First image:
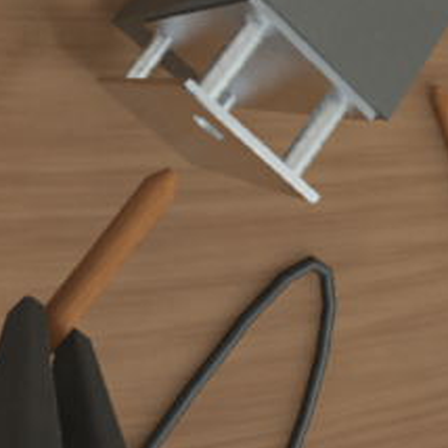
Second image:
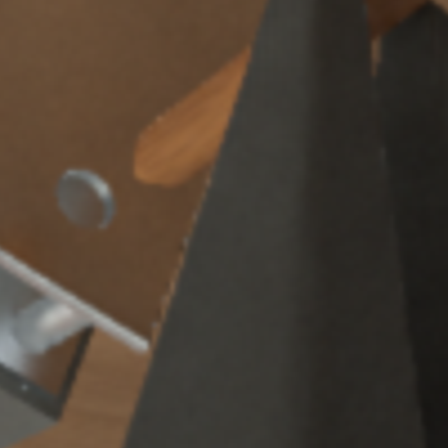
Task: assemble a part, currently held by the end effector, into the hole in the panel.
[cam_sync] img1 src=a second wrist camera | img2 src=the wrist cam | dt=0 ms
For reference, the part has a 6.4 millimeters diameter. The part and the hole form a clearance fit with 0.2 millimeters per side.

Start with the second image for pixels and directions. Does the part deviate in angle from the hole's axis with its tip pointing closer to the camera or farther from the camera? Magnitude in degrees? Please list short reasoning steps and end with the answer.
Tip at [144, 171]
10 mm back along its center line: [199, 129]
If it were straight, that would be at [201, 132]
The difference has a component of 0.6 px farther from the camera
At about 7.59 px/mm, that's 0.6 / 7.59 = 0.1 mm
Its tail end leans asin(0.1 / 10) = 1° that way, so its tip points closer to the camera
=> closer, 1 degree
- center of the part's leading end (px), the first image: [172, 170]
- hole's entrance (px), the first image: [208, 127]
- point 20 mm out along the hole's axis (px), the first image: [141, 214]
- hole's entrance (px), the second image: [85, 199]
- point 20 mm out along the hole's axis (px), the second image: [194, 124]
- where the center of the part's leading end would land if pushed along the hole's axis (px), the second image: [89, 209]
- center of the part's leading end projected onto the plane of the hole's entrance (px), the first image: [207, 125]
